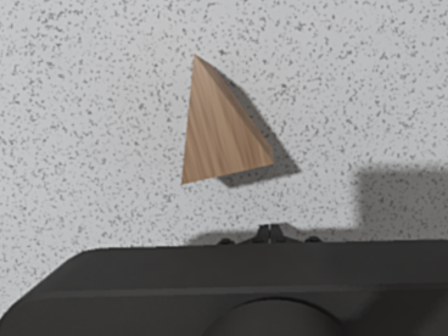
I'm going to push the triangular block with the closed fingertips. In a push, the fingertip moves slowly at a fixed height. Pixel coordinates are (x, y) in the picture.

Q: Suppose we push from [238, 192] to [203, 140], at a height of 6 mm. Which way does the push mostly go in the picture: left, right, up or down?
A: up

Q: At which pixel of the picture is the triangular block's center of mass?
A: [223, 131]

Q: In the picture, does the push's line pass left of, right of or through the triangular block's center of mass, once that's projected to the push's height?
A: Left of it

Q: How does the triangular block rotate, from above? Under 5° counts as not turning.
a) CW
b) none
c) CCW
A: a
